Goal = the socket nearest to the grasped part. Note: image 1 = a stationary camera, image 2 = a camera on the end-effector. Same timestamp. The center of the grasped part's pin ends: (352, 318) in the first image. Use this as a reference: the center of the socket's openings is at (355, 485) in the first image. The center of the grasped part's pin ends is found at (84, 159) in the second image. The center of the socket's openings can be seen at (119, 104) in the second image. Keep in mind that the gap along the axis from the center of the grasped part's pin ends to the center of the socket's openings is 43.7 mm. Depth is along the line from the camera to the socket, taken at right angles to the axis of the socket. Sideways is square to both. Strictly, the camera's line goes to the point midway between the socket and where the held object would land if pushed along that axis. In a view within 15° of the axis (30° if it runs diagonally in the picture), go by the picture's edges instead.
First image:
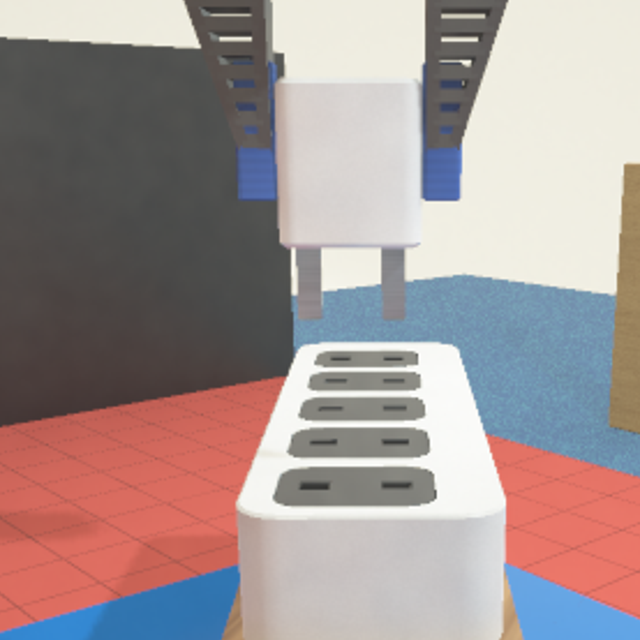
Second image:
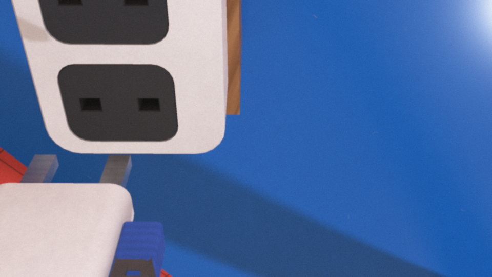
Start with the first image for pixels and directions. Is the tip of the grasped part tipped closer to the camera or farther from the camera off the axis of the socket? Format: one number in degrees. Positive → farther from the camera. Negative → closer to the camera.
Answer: 0.0
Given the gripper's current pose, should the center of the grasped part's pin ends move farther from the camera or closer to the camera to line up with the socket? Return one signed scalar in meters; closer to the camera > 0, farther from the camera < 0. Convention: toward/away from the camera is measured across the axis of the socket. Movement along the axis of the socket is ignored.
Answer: 0.0082
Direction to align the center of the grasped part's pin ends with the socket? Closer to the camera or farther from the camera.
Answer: Closer
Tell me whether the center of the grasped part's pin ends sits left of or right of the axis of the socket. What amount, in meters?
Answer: Left, 0.0002 m
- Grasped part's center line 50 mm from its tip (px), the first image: (349, 119)
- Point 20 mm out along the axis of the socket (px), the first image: (354, 413)
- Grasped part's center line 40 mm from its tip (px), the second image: (40, 262)
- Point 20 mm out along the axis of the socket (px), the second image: (107, 135)
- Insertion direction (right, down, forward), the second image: [0.01, -0.58, 0.81]
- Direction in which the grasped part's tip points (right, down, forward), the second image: [0.01, -0.58, 0.81]
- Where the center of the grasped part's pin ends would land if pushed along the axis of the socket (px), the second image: (114, 85)
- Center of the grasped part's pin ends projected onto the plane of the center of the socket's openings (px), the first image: (354, 476)
